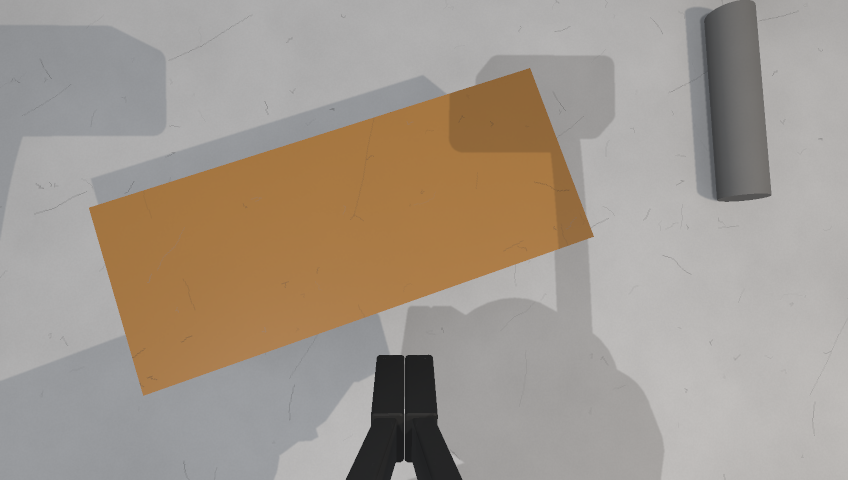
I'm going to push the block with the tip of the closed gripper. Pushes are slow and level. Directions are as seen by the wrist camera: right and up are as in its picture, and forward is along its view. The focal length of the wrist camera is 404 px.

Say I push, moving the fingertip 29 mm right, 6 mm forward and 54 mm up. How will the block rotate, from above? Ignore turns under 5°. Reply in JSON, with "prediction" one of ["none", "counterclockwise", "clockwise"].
{"prediction": "counterclockwise"}

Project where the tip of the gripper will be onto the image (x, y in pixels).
(479, 234)

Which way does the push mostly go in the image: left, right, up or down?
up

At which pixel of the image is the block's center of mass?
(358, 232)
